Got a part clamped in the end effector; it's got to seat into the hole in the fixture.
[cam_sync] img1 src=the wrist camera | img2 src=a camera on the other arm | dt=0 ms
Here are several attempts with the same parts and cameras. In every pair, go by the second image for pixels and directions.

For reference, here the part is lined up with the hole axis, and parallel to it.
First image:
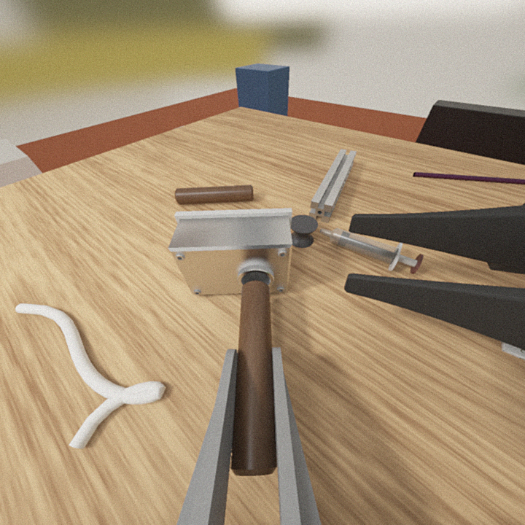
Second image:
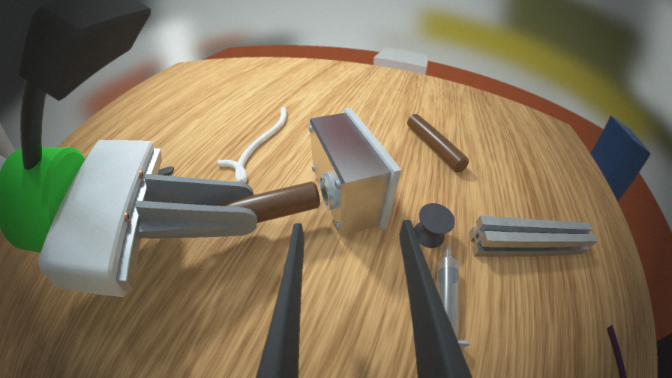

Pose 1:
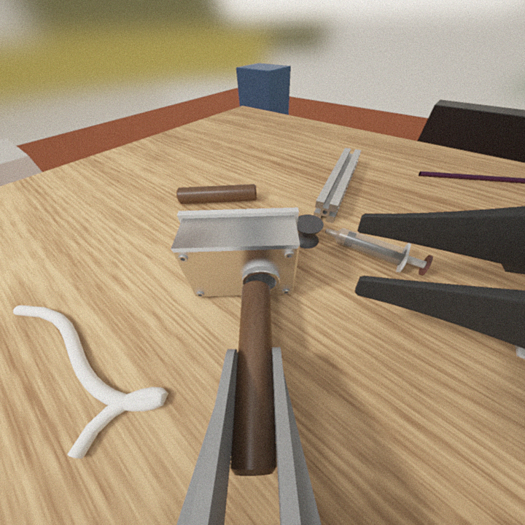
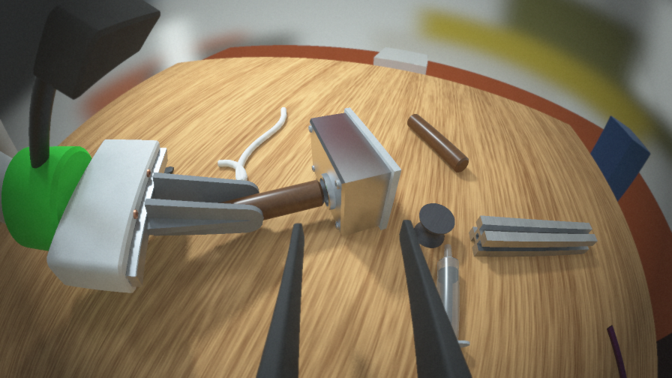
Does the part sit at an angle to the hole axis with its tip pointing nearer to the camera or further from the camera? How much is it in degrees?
0°
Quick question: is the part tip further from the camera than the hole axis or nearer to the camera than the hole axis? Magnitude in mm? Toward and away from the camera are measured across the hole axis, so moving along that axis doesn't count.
further, 4.2 mm
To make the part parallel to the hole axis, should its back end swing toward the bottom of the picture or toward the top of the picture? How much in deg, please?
0°
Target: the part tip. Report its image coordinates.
(321, 192)
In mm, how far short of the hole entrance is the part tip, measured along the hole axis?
1.0 mm

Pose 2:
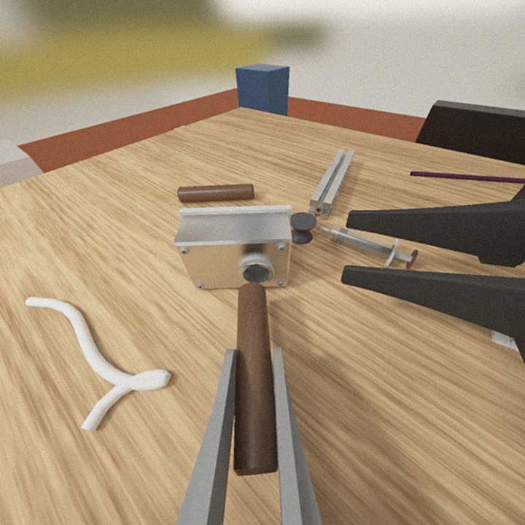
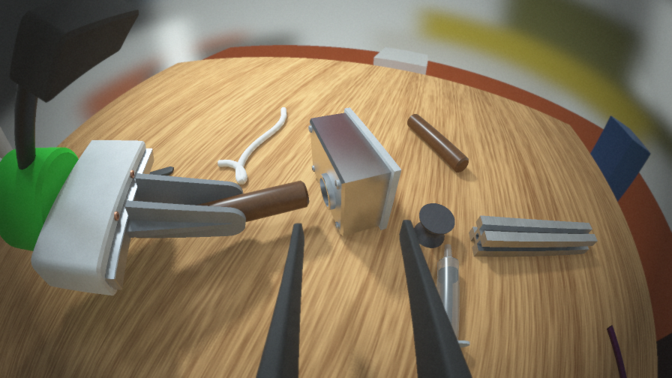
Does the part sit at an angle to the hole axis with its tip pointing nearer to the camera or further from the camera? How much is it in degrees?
further, 4°
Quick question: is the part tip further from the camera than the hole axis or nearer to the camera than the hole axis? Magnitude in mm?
further, 2.1 mm
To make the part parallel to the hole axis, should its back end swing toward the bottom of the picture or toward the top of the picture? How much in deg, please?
0°
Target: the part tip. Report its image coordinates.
(306, 193)
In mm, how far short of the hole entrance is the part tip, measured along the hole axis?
11.0 mm

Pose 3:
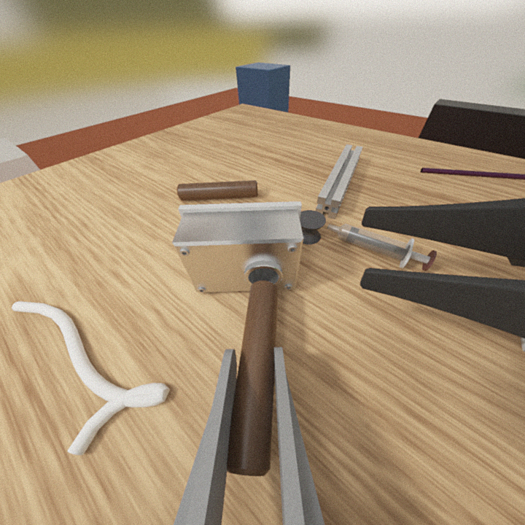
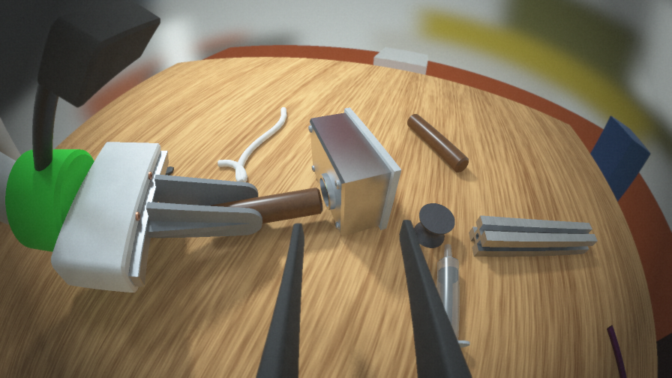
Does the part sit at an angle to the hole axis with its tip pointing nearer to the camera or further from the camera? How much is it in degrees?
nearer, 4°
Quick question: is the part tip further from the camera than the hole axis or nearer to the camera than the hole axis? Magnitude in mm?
further, 4.2 mm
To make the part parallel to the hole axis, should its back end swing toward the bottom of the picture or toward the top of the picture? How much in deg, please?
down, 4°
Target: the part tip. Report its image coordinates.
(320, 200)
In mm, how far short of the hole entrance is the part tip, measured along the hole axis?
2.5 mm
